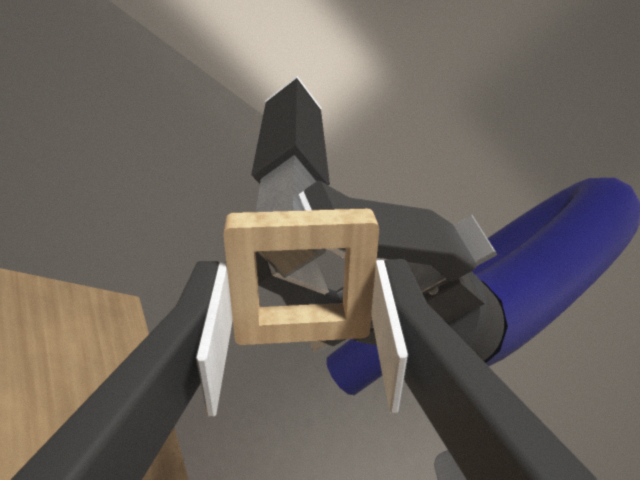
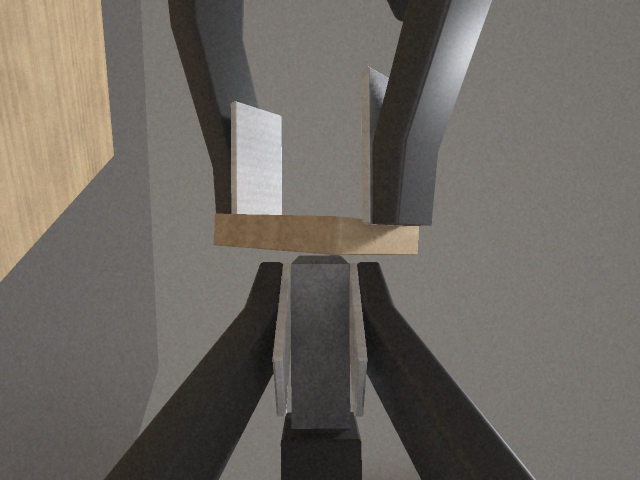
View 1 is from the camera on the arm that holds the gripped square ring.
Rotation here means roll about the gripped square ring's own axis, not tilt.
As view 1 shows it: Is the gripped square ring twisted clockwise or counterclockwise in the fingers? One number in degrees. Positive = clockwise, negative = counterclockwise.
0
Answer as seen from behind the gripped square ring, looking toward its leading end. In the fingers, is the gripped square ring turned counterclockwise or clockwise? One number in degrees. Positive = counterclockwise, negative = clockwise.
0
